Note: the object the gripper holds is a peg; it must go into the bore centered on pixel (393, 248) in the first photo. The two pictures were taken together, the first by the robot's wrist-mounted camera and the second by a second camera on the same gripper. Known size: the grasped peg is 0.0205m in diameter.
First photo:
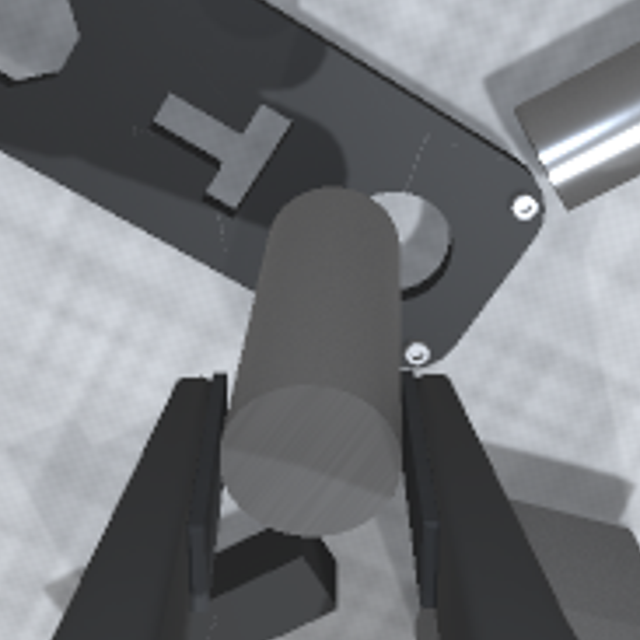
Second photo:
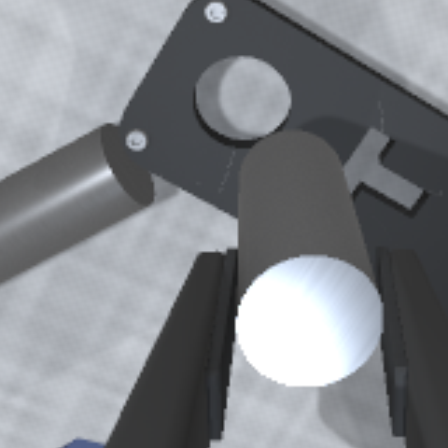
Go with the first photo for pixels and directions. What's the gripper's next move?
Swing the peg's back end 4° right and 3° to the near side, pivoting on its tip. Shift the peg 0.0097 m right and 0.0098 m to the far side. Then push it straight in.
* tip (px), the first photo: (334, 247)
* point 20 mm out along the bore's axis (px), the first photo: (401, 297)
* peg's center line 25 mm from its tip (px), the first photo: (325, 329)
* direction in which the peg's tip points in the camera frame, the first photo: [0.01, -0.39, 0.92]
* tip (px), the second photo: (291, 179)
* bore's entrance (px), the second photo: (242, 103)
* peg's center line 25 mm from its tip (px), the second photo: (298, 233)
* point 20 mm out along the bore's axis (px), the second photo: (235, 138)
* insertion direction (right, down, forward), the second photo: [-0.05, -0.34, 0.94]
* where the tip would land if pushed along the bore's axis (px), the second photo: (293, 140)
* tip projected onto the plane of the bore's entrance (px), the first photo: (332, 202)
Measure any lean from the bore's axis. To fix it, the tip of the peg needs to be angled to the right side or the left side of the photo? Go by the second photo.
It needs to be angled to the right side.
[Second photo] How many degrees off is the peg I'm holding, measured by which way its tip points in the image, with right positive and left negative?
-3°
